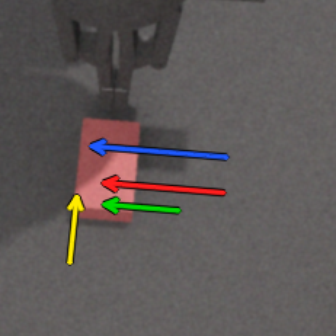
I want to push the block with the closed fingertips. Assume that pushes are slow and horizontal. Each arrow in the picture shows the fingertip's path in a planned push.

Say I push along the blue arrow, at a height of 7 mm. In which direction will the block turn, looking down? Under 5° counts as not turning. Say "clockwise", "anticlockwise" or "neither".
anticlockwise
